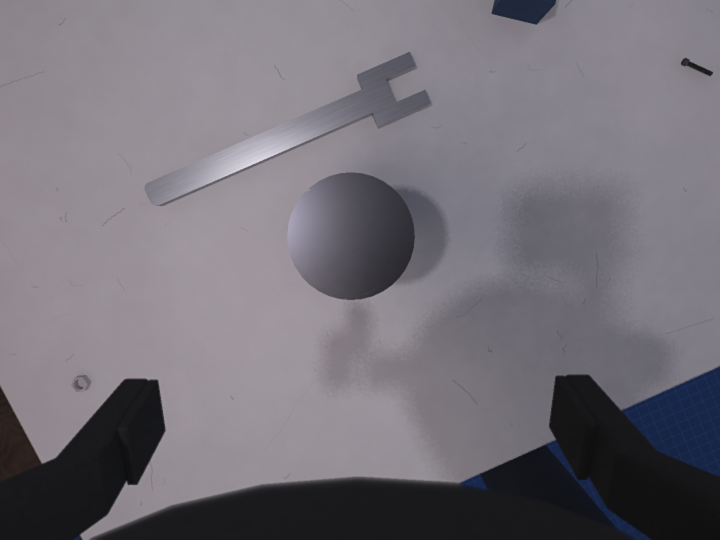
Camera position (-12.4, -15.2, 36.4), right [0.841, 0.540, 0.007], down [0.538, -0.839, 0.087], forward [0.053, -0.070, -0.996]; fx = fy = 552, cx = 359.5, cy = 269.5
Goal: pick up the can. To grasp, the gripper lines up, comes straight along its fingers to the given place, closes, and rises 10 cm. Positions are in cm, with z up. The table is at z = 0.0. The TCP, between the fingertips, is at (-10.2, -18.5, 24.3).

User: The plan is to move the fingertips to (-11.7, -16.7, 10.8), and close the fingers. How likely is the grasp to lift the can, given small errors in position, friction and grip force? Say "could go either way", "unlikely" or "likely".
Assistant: likely
